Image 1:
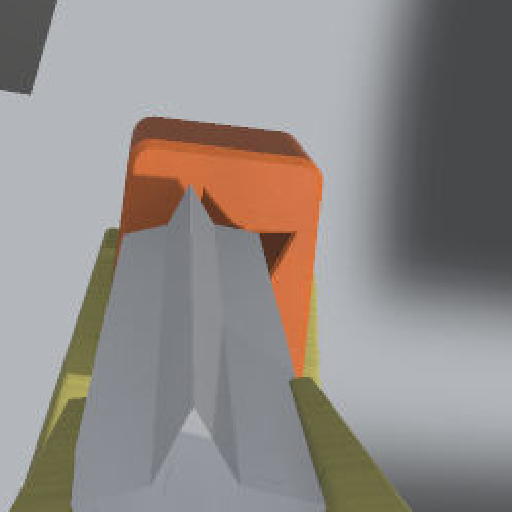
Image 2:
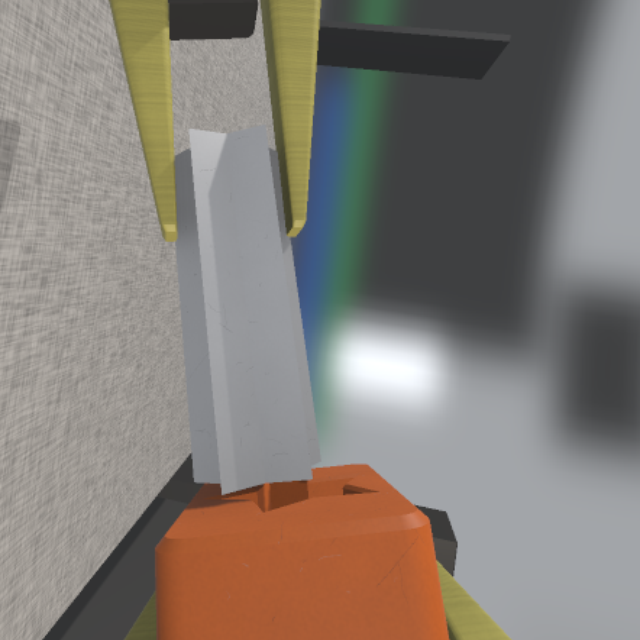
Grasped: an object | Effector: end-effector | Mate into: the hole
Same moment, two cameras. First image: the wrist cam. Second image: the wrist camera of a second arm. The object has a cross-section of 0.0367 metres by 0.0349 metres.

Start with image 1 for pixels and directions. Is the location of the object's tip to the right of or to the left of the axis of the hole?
Left
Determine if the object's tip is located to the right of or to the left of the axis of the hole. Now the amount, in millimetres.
7 mm left
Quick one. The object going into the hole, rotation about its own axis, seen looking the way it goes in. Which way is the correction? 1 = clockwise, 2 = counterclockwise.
2
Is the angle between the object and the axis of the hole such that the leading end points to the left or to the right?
Right
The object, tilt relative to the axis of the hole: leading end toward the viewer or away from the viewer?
Toward
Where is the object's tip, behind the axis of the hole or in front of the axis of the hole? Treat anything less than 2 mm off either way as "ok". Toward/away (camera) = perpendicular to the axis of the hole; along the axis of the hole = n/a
In front
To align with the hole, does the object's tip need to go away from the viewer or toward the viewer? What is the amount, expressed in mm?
8 mm away
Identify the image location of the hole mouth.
(219, 277)
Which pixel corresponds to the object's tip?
(191, 257)
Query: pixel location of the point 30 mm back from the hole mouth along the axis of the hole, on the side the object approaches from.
(230, 329)
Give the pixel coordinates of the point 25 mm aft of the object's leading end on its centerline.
(191, 301)
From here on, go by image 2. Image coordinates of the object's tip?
(261, 475)
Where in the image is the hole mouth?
(294, 489)
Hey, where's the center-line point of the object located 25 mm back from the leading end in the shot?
(250, 380)
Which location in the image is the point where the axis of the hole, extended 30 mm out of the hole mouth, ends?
(283, 370)
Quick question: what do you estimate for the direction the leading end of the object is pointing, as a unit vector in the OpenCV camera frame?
[0.13, 0.96, -0.26]
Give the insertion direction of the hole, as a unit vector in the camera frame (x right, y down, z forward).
[0.10, 0.95, -0.30]
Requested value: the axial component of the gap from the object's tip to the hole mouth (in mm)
3
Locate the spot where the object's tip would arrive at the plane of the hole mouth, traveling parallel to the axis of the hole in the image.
(262, 488)
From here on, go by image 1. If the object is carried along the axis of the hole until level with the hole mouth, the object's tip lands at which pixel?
(190, 252)
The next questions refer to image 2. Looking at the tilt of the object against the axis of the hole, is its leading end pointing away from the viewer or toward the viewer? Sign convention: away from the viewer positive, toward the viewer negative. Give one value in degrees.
+2
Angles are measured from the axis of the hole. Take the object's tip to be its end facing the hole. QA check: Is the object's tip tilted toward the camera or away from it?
The tip is tilted 2° away from the camera.
